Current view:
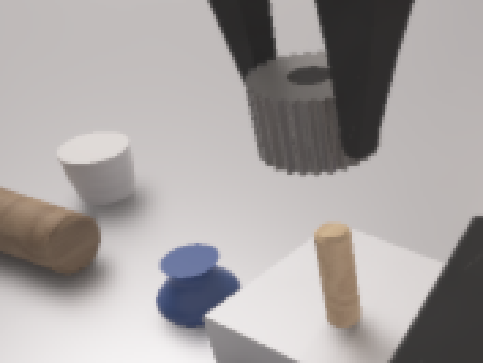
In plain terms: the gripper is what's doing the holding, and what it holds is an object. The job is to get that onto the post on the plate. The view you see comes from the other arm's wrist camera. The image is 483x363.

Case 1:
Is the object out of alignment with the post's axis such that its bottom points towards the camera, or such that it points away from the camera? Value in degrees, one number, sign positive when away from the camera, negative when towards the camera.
0
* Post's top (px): (331, 229)
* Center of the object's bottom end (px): (320, 145)
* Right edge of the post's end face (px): (346, 227)
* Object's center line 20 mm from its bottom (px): (311, 85)
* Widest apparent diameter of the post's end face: 29 px
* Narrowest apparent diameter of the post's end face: 16 px
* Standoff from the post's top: 31.5 mm
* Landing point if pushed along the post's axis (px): (332, 229)
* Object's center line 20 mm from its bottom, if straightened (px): (311, 85)
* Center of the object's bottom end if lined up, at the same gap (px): (319, 145)
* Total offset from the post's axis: 0.4 mm
